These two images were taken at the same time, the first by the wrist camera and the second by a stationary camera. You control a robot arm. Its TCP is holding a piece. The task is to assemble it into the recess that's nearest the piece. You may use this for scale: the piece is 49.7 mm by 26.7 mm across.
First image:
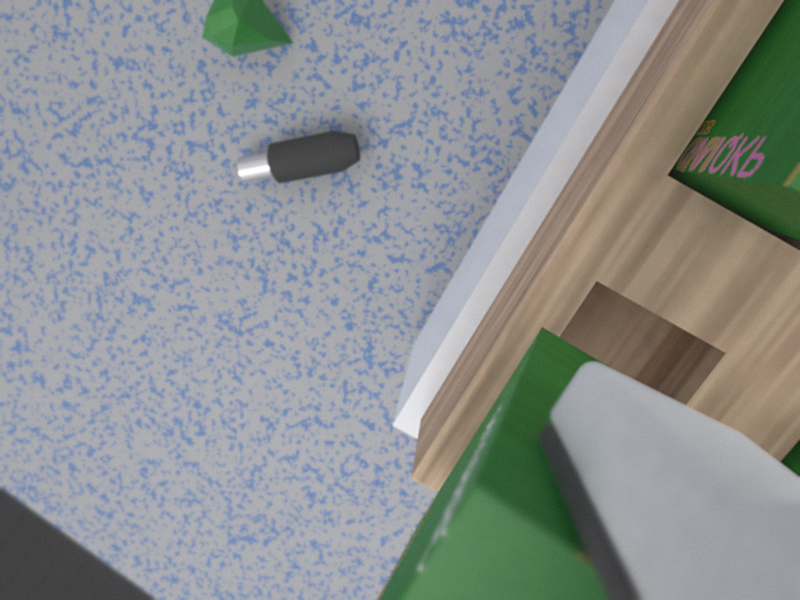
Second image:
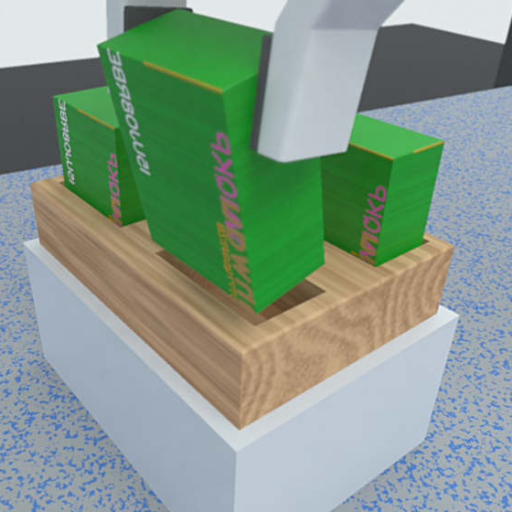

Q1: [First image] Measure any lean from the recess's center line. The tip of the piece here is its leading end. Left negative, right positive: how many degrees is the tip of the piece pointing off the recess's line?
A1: 10°
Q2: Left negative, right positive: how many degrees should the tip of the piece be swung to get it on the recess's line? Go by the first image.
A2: -10°
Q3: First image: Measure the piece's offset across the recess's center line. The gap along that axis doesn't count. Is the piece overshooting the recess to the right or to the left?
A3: left
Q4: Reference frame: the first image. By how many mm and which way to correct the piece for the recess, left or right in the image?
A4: 12.8 mm right
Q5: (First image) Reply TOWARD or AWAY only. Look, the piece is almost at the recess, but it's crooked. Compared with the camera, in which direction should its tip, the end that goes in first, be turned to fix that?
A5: TOWARD
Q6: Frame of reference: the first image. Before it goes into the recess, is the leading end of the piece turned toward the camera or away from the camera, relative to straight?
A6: away
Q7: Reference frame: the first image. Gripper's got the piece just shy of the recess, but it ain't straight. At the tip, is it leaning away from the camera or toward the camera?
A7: Away
